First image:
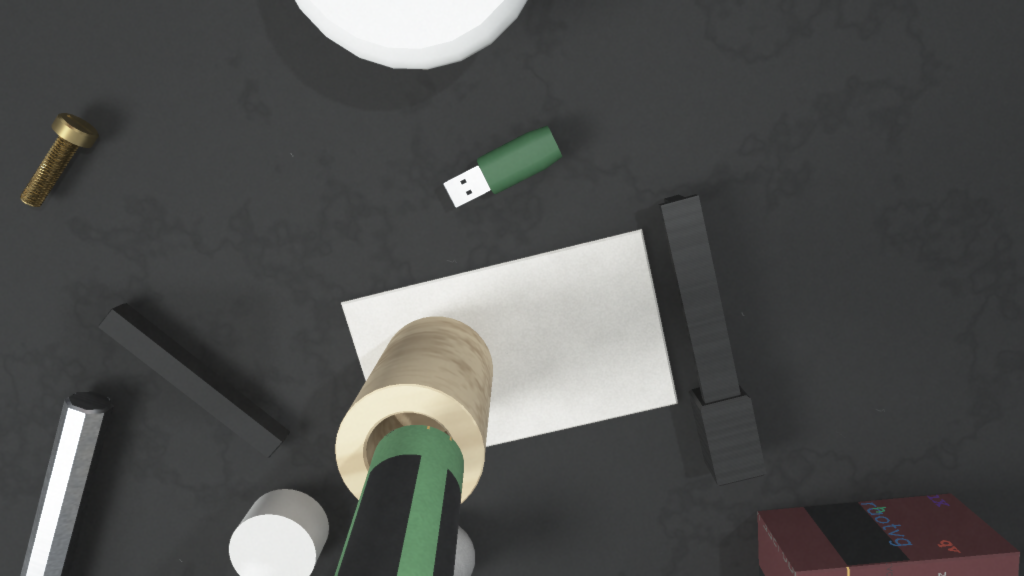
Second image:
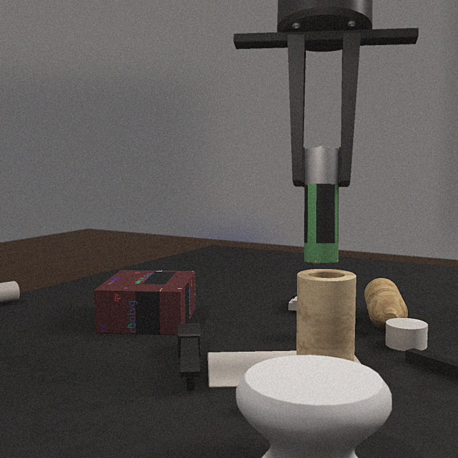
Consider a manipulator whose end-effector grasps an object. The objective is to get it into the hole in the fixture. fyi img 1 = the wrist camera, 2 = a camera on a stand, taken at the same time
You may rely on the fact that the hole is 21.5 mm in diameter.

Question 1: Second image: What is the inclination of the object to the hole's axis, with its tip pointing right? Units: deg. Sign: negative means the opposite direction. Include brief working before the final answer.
Tip at (321,262)
50 mm back along its center line: (321,181)
If it were straight, that would be at (322,181)
The difference has a component of 1.0 px left
At about 1.65 px/mm, that's 1.0 / 1.65 = 0.6 mm
Its tail end leans asin(0.6 / 50) = 1° that way, so its tip points right
Answer: 1
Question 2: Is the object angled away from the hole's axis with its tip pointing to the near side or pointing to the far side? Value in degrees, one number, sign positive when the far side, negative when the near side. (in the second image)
-6
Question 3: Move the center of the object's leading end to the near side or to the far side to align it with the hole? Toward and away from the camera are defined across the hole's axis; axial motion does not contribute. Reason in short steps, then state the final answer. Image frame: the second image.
The second image: tip at (321,262), hole at (326,274)
The first image: tip at (418,463), hole at (409,454)
Let g be the gap along the axis, d the offset away from the second image's camera, and s the offset to the right in the second image
s ≈ -3.5 mm
In the second image it looks 7.5 mm out along the axis: 0.98 g + 0.2 d = 7.5
In the first image it looks 1.3 mm out along the axis: 0.48 g + 0.82 d + 0.32 s = 1.3
Solving: g = 8.0 mm, d = -1.7 mm
Answer: far side
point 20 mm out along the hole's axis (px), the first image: (395,498)
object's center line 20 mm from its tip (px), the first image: (406,521)
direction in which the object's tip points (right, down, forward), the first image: [-0.01, -0.34, 0.94]
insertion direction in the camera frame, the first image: [0.01, -0.23, 0.97]
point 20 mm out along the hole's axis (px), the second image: (327,242)
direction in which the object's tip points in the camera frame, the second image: [0.00, 1.00, 0.02]
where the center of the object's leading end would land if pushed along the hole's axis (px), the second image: (320,274)
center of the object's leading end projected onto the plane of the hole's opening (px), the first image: (423,447)
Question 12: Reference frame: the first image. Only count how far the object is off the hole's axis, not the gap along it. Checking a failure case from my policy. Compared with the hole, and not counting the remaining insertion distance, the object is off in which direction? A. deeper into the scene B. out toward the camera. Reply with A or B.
B
